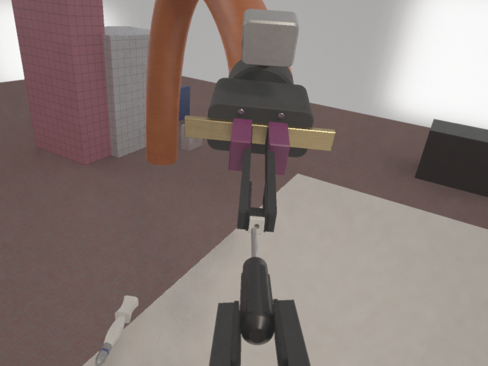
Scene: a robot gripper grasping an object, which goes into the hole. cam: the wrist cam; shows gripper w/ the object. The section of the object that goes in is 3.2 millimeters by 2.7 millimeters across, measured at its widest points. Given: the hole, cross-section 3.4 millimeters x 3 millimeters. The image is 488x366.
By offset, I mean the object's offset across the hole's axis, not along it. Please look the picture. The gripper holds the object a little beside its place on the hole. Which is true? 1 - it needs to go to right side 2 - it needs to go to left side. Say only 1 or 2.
1
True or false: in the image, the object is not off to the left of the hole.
False
